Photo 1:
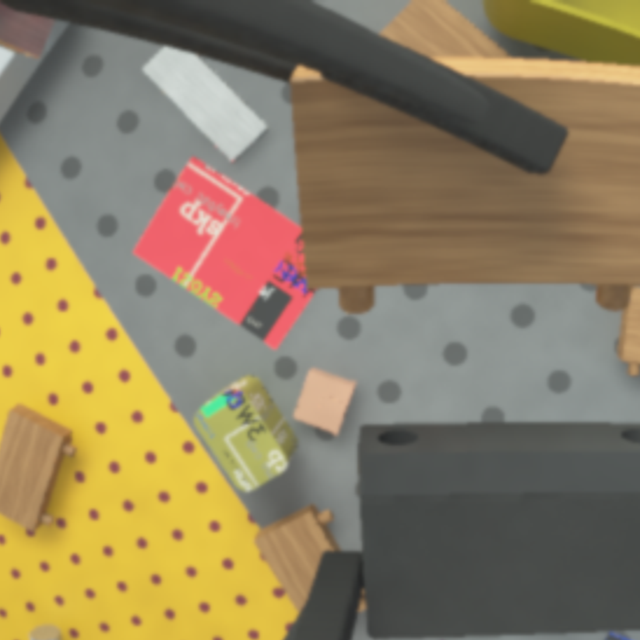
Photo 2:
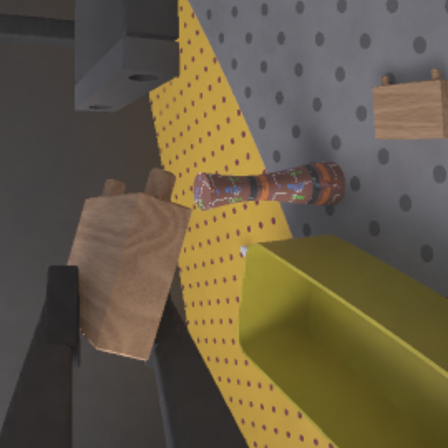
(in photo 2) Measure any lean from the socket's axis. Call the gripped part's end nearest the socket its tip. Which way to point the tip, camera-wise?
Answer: Toward the camera.
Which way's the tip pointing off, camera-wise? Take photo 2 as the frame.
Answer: Away from the camera.
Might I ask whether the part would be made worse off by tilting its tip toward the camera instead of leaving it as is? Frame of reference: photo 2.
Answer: No
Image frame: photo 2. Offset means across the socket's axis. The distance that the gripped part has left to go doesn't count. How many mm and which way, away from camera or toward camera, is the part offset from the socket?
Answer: 5.3 mm toward the camera.
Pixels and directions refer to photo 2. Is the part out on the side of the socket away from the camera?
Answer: No
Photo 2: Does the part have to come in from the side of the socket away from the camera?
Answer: No
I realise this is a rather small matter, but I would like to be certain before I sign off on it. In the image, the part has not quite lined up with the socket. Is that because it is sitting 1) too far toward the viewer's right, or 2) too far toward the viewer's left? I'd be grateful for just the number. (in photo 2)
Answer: 1
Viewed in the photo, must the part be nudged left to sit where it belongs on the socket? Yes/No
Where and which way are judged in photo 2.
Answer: Yes
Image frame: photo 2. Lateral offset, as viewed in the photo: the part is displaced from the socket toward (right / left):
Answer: Right
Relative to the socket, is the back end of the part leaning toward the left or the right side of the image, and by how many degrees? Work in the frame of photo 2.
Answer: Toward the left side, 15 degrees
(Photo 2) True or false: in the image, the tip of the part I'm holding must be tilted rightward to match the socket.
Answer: False
